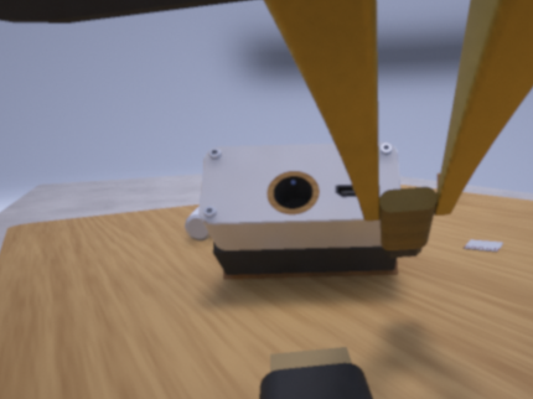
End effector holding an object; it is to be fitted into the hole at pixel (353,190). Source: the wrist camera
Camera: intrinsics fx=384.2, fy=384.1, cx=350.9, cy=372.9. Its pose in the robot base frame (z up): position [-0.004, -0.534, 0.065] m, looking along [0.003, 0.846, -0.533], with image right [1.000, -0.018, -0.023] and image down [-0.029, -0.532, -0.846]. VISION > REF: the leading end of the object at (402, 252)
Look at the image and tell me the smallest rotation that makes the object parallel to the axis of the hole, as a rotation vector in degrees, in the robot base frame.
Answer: [-6, 4, 3]
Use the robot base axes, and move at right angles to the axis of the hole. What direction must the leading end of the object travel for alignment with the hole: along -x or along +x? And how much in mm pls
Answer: -x, 17.8 mm
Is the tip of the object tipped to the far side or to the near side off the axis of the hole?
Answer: Far side
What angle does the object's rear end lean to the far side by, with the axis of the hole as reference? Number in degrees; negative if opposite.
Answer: -7
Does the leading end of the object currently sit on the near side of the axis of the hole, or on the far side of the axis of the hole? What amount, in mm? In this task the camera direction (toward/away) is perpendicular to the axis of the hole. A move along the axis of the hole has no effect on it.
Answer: Near side, 35.9 mm
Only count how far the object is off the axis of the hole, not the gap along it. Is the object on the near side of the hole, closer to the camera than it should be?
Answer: Yes
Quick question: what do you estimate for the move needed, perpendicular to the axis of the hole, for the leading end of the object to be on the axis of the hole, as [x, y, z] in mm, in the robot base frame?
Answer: [-17.8, 28.6, 25.6]
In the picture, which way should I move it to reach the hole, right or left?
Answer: left
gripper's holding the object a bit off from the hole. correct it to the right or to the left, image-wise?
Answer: to the left
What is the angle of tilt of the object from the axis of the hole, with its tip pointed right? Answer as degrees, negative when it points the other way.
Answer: 4
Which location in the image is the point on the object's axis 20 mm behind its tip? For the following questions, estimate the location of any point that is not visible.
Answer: (405, 223)
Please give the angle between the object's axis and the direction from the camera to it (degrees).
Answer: 27°
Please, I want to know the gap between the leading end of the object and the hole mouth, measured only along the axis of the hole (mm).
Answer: 10.5 mm
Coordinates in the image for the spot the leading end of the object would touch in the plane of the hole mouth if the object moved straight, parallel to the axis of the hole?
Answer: (399, 266)
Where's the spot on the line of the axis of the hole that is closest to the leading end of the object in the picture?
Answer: (353, 172)
